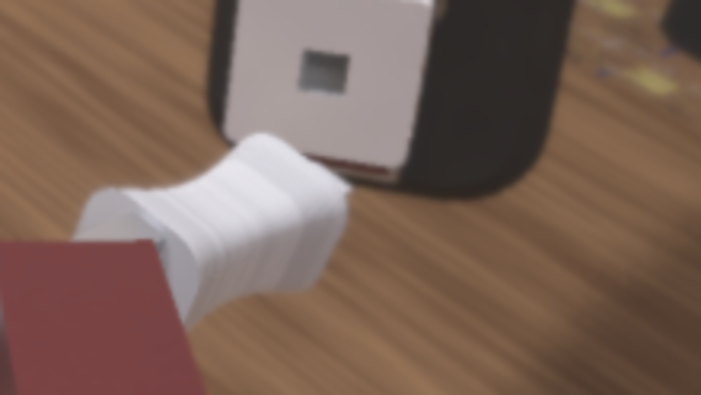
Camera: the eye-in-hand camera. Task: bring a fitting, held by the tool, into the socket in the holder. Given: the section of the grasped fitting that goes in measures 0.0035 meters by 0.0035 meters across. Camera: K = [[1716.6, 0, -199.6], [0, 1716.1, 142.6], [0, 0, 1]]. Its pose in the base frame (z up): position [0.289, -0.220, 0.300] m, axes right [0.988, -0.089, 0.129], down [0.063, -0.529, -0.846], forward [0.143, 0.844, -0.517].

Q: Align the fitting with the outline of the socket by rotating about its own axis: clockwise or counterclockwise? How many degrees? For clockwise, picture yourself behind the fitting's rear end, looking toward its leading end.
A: counterclockwise, 16 degrees
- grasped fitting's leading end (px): (328,192)

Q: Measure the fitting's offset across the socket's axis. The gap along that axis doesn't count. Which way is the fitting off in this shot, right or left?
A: It's off to the right.
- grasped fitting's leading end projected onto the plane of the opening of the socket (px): (363,77)
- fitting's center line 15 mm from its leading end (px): (203,243)
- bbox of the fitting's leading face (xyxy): [305, 165, 351, 218]

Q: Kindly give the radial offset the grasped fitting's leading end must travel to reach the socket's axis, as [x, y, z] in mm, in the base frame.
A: [-2.8, 1.5, -0.7]

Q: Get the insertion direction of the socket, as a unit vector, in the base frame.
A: [0.47, 0.88, -0.05]

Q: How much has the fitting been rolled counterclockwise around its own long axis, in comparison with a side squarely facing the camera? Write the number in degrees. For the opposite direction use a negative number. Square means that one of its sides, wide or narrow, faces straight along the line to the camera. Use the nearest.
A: 35
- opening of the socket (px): (323,73)
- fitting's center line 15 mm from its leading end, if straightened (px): (300,285)
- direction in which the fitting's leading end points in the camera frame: [0.76, -0.22, 0.61]
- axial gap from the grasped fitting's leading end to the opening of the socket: 23 mm

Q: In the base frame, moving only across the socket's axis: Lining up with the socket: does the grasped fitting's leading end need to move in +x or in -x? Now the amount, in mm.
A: -x, 3 mm

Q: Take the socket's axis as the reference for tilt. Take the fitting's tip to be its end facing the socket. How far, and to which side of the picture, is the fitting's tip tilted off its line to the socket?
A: 27° to the right
